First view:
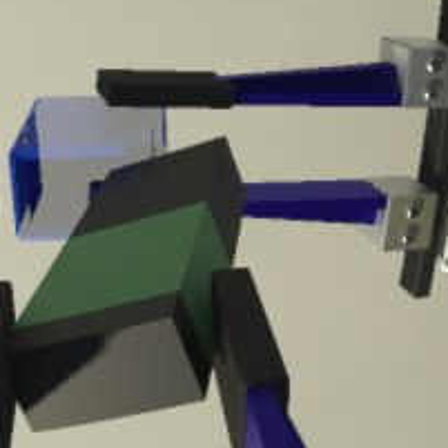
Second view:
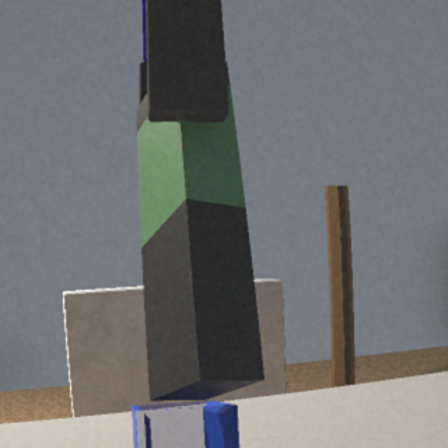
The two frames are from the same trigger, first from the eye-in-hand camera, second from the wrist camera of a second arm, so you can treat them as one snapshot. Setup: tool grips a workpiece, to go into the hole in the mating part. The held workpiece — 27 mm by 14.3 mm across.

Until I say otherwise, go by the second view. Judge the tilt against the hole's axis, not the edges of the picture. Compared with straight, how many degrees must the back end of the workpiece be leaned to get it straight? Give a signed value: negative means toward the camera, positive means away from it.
-9°

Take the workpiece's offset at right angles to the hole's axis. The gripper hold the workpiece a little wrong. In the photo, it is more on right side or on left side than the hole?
Right side

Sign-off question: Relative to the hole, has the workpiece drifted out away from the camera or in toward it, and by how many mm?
In toward the camera, 19.4 mm

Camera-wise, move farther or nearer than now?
Farther

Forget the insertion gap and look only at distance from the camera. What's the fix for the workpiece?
Move it away from the camera.
